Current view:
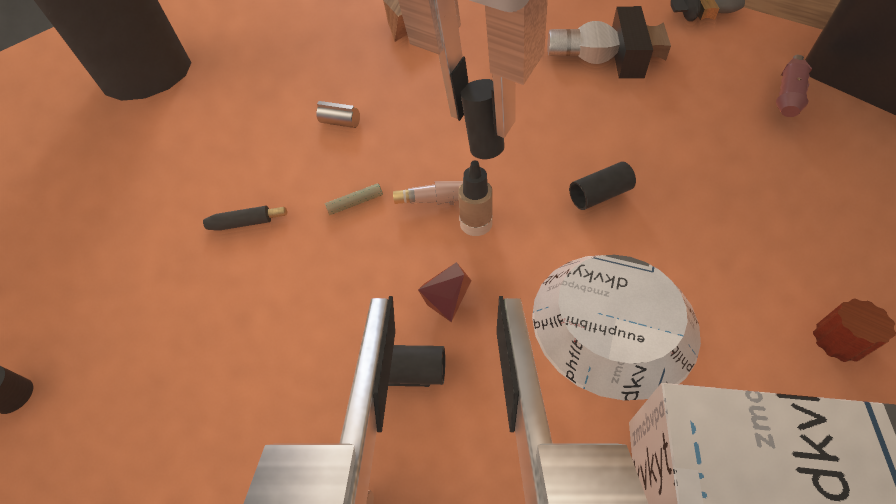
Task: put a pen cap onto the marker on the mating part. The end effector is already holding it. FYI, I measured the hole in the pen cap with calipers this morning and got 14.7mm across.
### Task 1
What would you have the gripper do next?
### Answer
Swing the pen cap's rear end 6° right and 3° toward the camera, pivoting on its leading end. Shift the pen cap 6.3 mm left and 6.4 mm toward the camera. Then guide it straight on.
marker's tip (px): [474, 163]
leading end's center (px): [487, 148]
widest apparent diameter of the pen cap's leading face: 35 px
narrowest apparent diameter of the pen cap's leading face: 22 px
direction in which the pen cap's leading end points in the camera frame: [0.17, 0.62, 0.77]
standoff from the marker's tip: 3.7 mm
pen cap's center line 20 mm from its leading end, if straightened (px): [487, 115]
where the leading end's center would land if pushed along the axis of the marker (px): [487, 153]
